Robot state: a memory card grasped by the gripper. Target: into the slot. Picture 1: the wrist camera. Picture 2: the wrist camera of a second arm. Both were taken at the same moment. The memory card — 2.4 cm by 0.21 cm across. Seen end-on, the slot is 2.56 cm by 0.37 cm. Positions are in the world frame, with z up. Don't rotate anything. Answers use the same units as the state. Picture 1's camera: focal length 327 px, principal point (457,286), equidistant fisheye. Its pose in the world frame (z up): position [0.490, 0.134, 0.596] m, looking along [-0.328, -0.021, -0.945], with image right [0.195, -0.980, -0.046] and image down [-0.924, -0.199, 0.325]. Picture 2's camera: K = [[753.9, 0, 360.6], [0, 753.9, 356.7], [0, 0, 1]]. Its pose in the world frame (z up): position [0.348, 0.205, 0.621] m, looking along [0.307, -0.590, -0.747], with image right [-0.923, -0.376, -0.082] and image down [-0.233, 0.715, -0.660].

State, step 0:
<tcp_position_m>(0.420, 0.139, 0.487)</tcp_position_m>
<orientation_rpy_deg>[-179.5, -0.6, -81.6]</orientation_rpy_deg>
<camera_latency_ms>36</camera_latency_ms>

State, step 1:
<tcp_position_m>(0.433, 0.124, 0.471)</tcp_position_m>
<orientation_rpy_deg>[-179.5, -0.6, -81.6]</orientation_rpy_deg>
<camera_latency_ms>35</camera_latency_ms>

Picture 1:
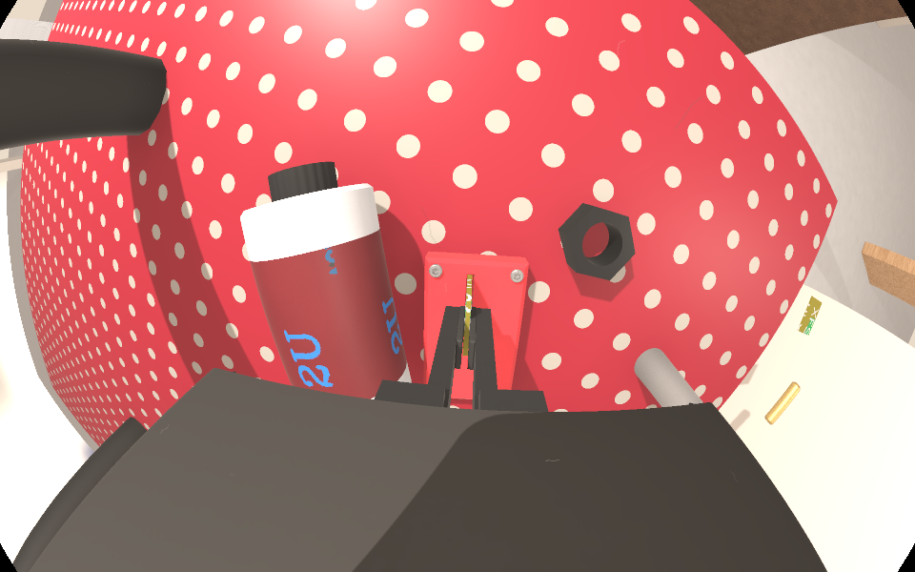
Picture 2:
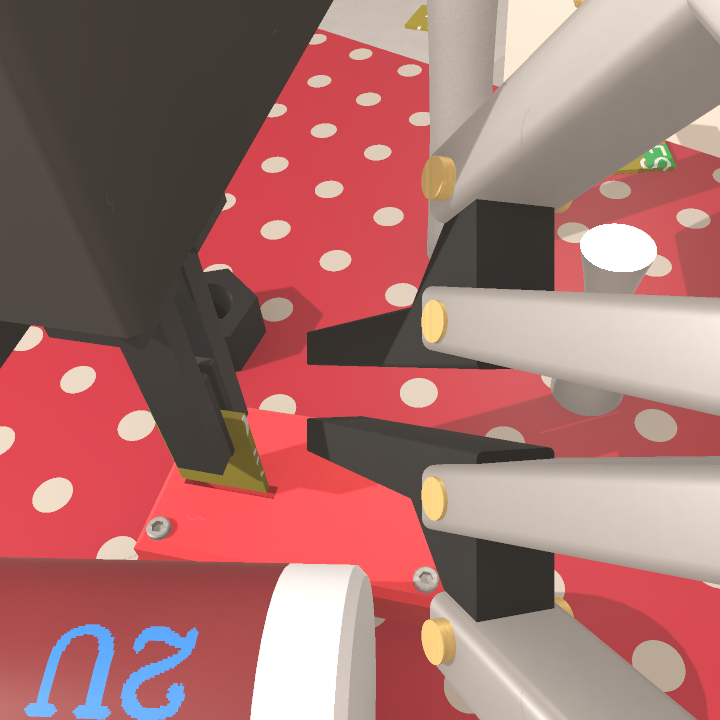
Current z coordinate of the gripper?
0.471

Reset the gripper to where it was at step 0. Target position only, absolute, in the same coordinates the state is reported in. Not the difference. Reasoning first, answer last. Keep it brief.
Now at (0.433, 0.124, 0.471)
Move by (-0.013, 0.015, 0.016)
x: 0.433 - 0.013 = 0.420
y: 0.124 + 0.015 = 0.139
z: 0.471 + 0.016 = 0.487
Final answer: (0.420, 0.139, 0.487)

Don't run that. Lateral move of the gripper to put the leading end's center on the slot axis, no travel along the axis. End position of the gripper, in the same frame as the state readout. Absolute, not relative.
(0.432, 0.124, 0.471)
